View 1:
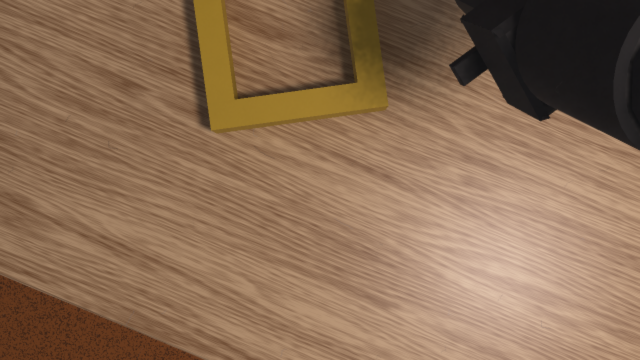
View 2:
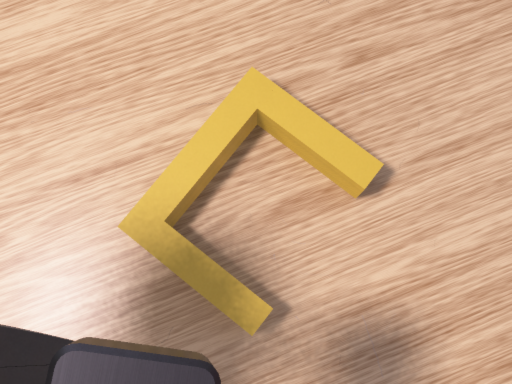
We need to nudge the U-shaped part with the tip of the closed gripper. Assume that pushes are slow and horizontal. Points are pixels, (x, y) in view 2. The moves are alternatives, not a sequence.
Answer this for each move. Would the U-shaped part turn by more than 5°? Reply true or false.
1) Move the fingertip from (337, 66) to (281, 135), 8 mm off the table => false
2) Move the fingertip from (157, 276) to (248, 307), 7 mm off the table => true
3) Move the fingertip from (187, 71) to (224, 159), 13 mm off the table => false
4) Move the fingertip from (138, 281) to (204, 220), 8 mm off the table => false
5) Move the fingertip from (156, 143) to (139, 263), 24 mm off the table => true
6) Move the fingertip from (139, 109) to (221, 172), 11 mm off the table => false
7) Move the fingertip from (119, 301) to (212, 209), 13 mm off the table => false
